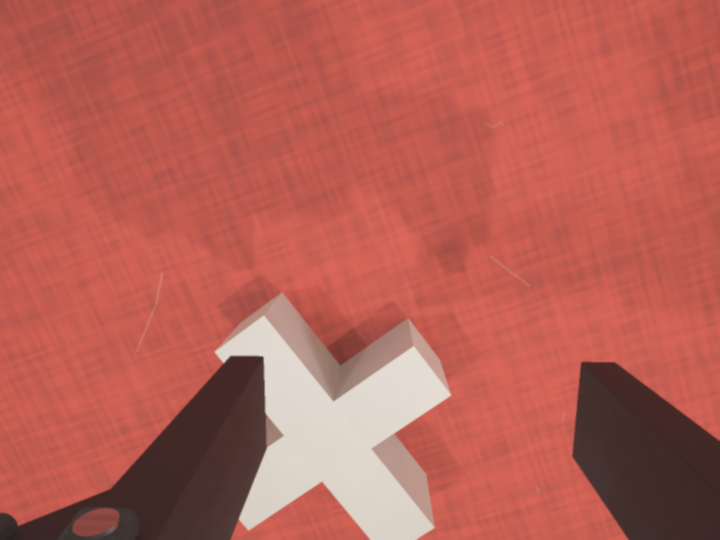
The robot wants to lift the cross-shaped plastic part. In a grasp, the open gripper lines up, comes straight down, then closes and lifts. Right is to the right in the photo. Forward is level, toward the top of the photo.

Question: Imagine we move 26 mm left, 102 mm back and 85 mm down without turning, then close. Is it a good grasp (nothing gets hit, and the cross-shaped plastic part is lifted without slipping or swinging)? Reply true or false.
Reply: false

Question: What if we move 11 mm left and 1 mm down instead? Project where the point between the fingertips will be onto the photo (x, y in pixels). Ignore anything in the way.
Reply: (369, 404)

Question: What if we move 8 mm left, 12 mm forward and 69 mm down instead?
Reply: (382, 285)

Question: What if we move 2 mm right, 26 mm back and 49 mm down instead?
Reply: (410, 413)

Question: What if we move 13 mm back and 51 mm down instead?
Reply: (406, 374)

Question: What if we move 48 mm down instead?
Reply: (407, 338)

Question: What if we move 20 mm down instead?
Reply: (413, 372)

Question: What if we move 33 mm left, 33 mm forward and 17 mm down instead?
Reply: (283, 247)
